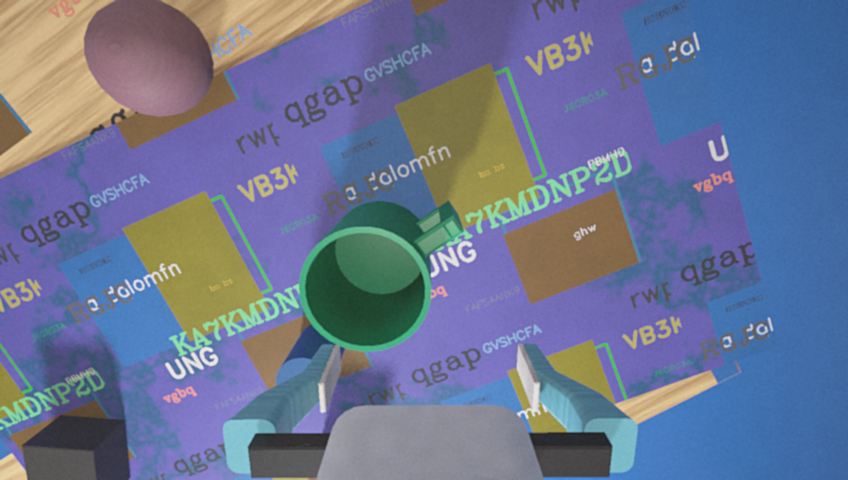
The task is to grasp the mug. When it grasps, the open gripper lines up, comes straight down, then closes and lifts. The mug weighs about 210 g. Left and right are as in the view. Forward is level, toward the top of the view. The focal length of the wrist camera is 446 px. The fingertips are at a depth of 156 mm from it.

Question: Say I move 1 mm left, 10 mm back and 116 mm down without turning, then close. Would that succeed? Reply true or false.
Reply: true

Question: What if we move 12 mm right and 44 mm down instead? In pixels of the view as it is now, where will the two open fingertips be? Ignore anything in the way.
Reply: (385, 308) and (523, 307)

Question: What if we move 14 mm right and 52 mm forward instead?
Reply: (377, 212) and (569, 210)
